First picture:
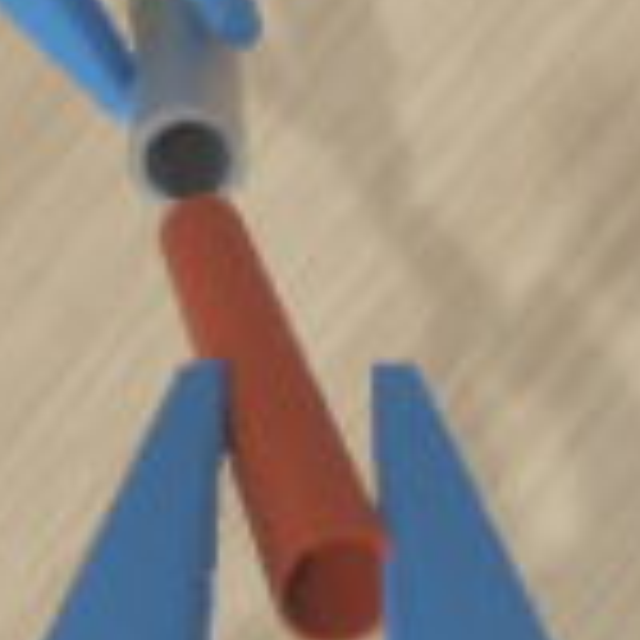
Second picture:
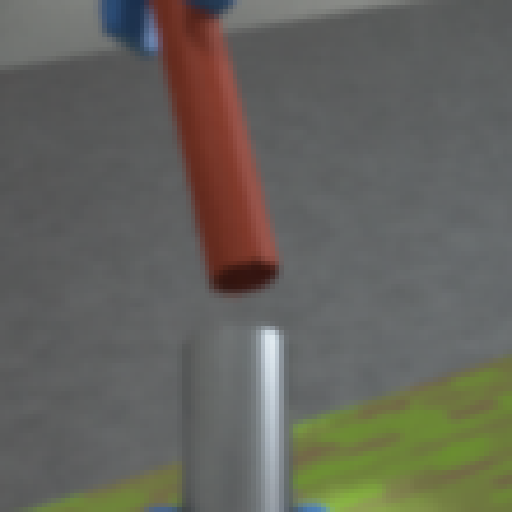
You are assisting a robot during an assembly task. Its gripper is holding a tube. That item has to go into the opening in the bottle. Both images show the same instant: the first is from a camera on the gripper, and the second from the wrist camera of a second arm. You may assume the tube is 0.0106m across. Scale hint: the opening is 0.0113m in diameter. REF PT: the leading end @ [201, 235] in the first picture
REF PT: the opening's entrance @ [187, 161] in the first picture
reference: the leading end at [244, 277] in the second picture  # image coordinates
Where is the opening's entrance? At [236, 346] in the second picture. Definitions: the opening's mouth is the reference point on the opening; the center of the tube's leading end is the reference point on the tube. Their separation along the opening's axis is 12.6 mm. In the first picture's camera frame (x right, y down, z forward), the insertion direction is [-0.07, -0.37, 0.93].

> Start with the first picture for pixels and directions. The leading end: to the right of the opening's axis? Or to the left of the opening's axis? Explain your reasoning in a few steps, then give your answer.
Leading end at [201, 235], opening at [187, 161]
Gap along the axis ≈ 12.6 mm
Pushed straight in, it lands at [201, 185]
Its miss has a component of 13.4 px right
Scale that way ≈ 7.92 px/mm
Offset = 13.4 / 7.92 = 1.7 mm
So: Right
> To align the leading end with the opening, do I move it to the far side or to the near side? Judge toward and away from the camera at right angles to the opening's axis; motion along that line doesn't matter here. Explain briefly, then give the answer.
The first picture: leading end at [201, 235], opening at [187, 161]
The second picture: leading end at [244, 277], opening at [236, 346]
Let g be the gap along the axis, d the offset away from the first picture's camera, and s the offset to the right in the first picture
s ≈ 1.7 mm
In the first picture it looks 8.9 mm out along the axis: 0.46 g + 0.89 d - 0.01 s = 8.9
In the second picture it looks 10.1 mm out along the axis: 0.91 g - 0.28 d - 0.3 s = 10.1
Solving: g = 12.7 mm, d = 3.4 mm
So: Near side
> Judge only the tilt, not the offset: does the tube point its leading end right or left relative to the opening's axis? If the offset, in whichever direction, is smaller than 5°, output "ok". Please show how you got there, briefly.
Leading end at [201, 235]
50 mm back along its center line: [278, 433]
If it were straight, that would be at [205, 498]
The difference has a component of 73.0 px right
At about 10.65 px/mm, that's 73.0 / 10.65 = 6.9 mm
Its tail end leans asin(6.9 / 50) = 8° that way, so its leading end points left
So: Left
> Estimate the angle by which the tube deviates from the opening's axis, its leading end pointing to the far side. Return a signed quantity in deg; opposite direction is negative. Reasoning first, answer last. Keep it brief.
Leading end at [201, 235]
50 mm back along its center line: [278, 433]
If it were straight, that would be at [205, 498]
The difference has a component of 56.7 px to the near side
At about 8.83 px/mm, that's 56.7 / 8.83 = 6.4 mm
Its tail end leans asin(6.4 / 50) = 7° that way, so its leading end points to the far side
So: +7
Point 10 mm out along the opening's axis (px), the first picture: [187, 199]
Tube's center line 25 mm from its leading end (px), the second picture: [212, 137]
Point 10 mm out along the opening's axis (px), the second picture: [235, 282]
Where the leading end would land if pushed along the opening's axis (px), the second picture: [245, 356]
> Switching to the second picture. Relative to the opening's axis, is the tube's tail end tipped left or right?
Left
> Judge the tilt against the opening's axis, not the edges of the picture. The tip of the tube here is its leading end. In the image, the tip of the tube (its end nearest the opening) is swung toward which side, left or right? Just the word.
right
